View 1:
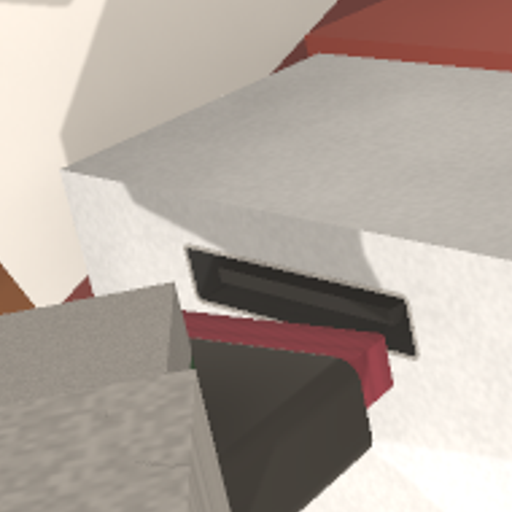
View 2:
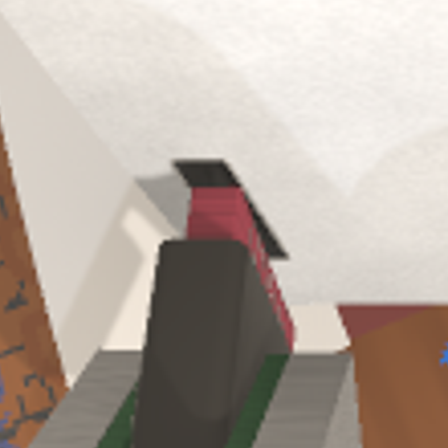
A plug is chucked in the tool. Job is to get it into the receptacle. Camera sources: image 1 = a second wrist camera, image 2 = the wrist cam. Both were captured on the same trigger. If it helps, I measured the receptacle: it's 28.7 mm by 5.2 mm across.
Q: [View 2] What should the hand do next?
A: Swing the plug's rear end 3° right and 12° away from the camera, pivoting on its leading end. Move the plug 1.7 mm left. Then guide it straight in.
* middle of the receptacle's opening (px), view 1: (294,298)
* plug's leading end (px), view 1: (252,341)
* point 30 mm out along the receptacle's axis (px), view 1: (9,453)
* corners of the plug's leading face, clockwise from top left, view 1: (122,301), (385,332), (396,385), (135,349)
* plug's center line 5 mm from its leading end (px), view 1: (217,368)
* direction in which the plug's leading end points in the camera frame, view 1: [0.57, -0.47, 0.68]
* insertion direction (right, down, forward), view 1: [0.73, -0.42, 0.54]
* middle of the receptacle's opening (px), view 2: (235,214)
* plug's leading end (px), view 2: (247,262)
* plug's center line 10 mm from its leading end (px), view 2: (238,349)
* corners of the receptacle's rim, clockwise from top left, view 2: (171,161), (224,160), (288,258), (244,258)
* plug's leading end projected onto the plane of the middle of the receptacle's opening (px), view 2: (250,214)
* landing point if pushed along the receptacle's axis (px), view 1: (298,316)
